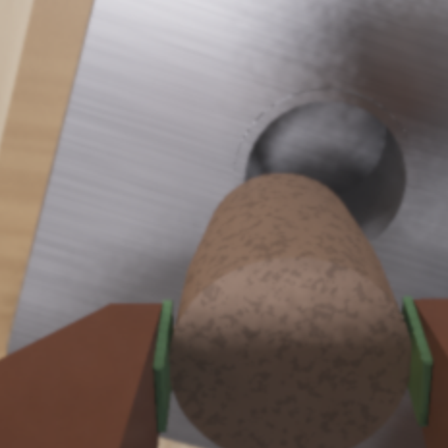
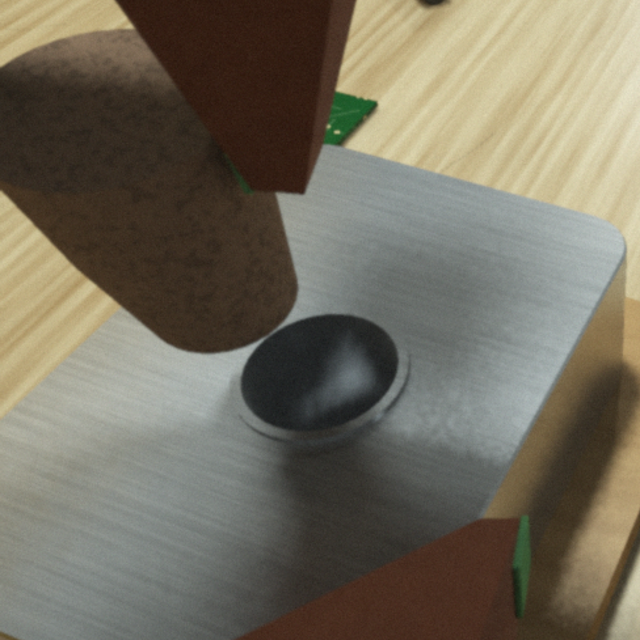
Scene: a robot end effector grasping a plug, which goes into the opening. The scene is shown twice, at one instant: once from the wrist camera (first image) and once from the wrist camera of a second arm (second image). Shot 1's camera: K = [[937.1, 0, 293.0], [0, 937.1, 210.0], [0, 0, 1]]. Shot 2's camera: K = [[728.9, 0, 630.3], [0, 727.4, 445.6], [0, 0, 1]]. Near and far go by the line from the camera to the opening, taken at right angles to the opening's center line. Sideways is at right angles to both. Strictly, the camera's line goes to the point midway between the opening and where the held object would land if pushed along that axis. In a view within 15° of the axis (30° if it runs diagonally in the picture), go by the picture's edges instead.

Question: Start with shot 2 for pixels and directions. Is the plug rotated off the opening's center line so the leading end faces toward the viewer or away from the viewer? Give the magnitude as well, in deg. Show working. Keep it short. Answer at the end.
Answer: If it were straight, the plug would be seen about 51° from end-on
It's seen about 45° from end-on
Its tail end leans 51 - 45 = 6° toward the viewer, so its leading end points away from the viewer
So: 6 degrees away
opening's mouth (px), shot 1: [325, 180]
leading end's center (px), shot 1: [280, 242]
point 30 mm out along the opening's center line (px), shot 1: [335, 248]
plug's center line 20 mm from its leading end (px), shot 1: [286, 313]
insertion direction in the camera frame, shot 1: [-0.01, -0.32, 0.95]
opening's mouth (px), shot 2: [320, 369]
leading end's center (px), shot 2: [223, 295]
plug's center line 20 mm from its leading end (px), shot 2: [155, 187]
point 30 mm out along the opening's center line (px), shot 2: [251, 228]
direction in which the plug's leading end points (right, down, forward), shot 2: [-0.07, 0.48, 0.88]
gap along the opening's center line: 19.8 mm
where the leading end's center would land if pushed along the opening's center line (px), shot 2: [273, 380]
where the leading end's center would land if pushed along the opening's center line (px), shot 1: [280, 198]

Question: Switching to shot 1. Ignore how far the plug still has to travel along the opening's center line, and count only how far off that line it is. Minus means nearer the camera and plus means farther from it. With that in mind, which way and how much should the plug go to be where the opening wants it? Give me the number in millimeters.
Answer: -2.5 mm

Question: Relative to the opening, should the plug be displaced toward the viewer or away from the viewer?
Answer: Toward the viewer
